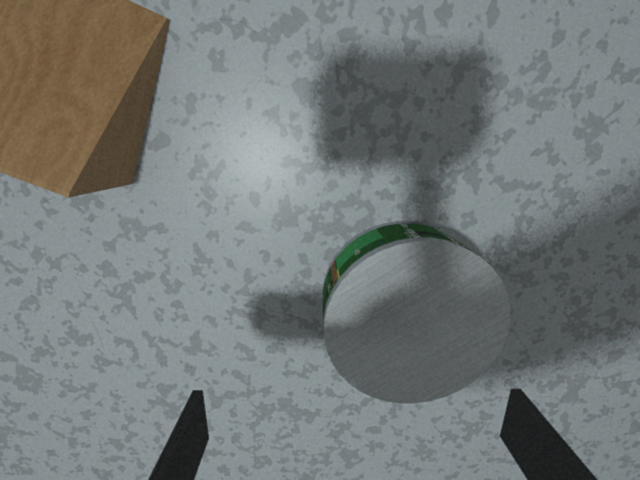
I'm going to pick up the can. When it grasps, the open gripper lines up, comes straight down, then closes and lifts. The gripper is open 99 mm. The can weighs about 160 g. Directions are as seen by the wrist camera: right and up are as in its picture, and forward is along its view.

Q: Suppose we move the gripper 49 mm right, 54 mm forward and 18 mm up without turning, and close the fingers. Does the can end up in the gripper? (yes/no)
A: no

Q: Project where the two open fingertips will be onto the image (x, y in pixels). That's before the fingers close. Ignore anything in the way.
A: (343, 318) and (536, 318)

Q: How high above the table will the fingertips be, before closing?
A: 19 mm

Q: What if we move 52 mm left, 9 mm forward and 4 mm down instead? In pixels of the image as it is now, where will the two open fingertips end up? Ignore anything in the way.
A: (69, 410) and (346, 408)

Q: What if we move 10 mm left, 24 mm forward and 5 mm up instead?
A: (203, 368) and (445, 367)

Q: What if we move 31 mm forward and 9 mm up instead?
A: (233, 352) and (461, 352)
